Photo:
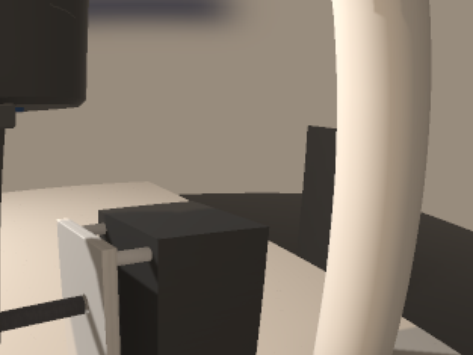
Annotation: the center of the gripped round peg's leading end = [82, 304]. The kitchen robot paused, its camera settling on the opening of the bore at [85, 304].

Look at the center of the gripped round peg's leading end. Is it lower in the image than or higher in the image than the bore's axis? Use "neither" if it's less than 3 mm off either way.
neither
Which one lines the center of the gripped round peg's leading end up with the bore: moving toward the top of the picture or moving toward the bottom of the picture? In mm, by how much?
0.0 mm
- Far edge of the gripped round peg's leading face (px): [79, 305]
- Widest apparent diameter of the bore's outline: 21 px
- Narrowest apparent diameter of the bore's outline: 6 px
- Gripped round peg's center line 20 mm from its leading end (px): [32, 315]
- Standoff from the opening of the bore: 1.2 mm
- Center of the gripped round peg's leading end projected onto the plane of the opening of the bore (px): [85, 304]
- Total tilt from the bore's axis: 0°
